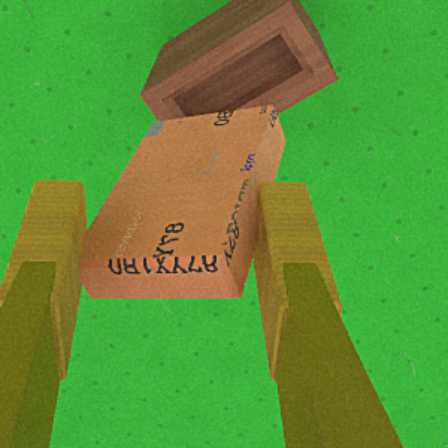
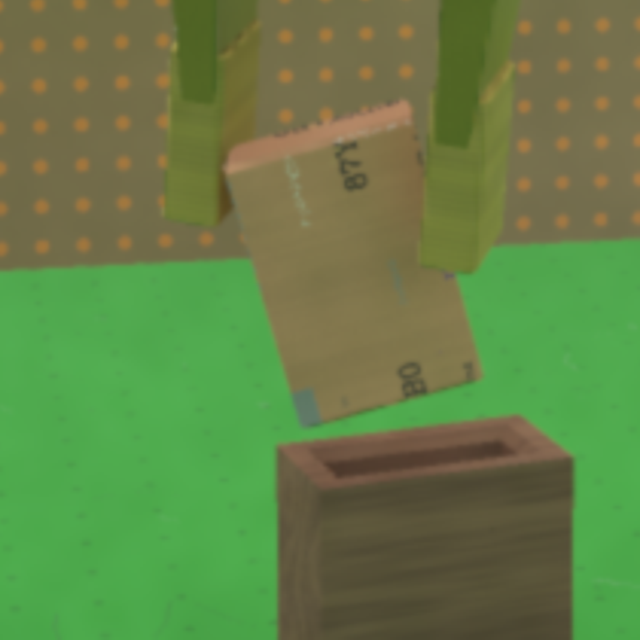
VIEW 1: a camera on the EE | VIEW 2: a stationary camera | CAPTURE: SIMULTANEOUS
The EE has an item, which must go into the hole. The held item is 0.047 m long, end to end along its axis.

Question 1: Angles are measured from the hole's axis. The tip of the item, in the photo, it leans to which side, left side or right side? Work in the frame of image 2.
right
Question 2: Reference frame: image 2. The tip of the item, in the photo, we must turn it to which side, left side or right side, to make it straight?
left
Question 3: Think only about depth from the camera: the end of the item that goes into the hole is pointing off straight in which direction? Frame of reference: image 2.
Away from the camera
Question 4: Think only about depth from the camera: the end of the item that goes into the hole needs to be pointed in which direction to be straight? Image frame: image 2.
Toward the camera
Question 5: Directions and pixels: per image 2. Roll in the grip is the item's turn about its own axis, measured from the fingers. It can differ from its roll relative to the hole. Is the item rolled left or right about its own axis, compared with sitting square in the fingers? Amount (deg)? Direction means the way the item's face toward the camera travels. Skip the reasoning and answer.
right, 22 degrees
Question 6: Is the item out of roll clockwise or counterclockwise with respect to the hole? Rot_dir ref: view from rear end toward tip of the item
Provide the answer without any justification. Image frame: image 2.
clockwise
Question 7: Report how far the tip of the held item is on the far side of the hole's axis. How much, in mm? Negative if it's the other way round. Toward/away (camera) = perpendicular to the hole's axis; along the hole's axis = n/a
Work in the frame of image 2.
-5
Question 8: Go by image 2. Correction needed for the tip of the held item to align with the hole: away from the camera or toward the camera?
away
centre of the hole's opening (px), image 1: [236, 87]
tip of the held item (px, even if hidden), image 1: [218, 128]
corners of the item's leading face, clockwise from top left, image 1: [159, 122], [271, 106], [281, 135], [170, 148]
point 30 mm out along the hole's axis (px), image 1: [234, 139]
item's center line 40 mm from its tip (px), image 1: [163, 251]
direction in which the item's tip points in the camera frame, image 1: [0.30, -0.52, 0.80]
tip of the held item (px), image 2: [391, 394]
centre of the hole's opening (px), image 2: [424, 450]
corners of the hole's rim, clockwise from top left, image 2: [321, 451], [500, 428], [526, 449], [344, 473]
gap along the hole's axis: 11 mm
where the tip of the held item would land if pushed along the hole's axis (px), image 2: [391, 460]
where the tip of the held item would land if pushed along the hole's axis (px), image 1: [220, 110]
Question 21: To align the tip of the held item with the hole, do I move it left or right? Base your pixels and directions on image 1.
right
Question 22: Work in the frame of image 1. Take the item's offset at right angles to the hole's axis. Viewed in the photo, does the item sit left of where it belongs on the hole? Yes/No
Yes
